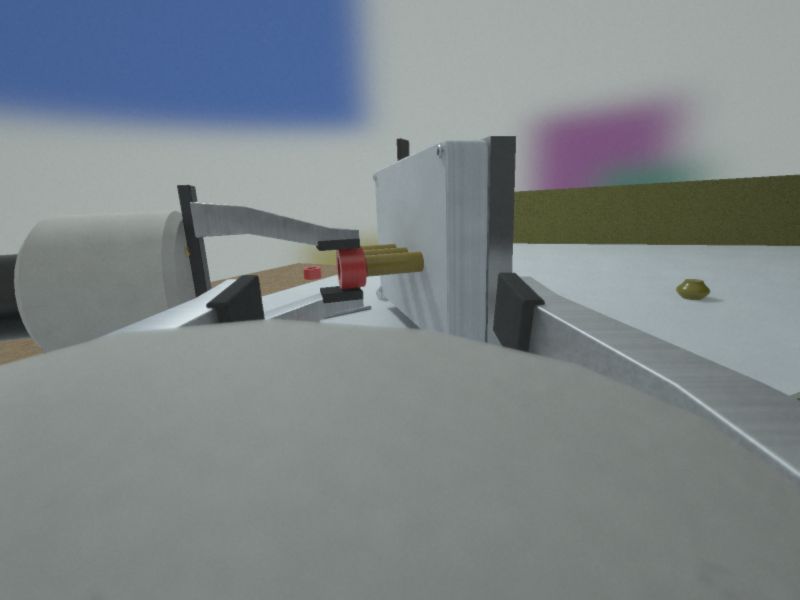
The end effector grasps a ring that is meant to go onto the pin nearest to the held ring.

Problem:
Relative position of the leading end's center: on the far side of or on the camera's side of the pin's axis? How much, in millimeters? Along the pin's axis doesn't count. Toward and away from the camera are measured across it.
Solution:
Hard to tell from this view: somewhere between 10 mm to the camera's side and 4 mm to the far side. I'd look again from closer, or from another side.
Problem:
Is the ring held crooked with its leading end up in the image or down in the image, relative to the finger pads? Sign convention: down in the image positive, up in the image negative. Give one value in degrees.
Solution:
0
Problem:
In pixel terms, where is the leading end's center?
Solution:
(362, 266)
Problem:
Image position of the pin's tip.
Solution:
(365, 266)
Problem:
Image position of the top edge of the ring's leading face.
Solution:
(360, 246)
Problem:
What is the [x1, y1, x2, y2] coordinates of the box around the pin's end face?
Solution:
[363, 255, 367, 276]
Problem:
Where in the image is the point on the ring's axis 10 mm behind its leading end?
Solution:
(346, 268)
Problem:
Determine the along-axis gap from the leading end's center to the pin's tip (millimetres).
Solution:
2 mm
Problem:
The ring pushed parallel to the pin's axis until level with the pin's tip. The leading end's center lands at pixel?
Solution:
(365, 266)
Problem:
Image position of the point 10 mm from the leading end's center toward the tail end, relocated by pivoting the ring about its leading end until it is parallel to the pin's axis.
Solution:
(346, 268)
